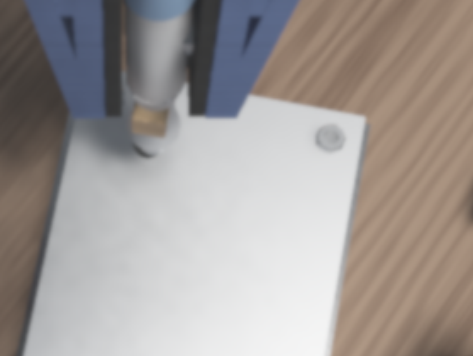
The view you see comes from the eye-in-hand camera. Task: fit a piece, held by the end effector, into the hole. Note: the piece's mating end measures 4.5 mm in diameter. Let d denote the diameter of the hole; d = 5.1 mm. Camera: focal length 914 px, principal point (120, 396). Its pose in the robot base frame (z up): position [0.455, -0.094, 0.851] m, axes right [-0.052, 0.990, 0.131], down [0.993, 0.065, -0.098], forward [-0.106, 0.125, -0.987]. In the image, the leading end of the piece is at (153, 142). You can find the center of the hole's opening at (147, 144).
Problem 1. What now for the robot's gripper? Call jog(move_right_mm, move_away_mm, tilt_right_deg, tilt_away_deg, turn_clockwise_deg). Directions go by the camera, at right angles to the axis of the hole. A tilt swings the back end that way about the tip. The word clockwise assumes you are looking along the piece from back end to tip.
jog(-0.9, 1.8, 1, 0, 0)

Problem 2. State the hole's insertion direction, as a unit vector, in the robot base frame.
[0.02, 0.14, -0.99]

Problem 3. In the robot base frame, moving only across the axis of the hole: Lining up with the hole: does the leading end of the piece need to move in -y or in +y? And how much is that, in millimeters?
-y, 1 mm

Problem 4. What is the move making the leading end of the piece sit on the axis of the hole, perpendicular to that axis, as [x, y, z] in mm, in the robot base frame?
[-1.8, -0.9, -0.2]
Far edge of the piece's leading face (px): (153, 130)
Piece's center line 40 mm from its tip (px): (158, 16)
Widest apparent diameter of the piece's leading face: 26 px
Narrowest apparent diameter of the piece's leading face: 25 px
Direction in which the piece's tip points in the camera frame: [0.02, 0.13, 0.99]
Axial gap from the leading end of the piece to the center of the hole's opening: 5 mm
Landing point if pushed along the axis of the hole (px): (152, 154)
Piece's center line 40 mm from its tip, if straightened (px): (162, 15)
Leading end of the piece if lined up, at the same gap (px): (148, 132)
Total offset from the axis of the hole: 2 mm
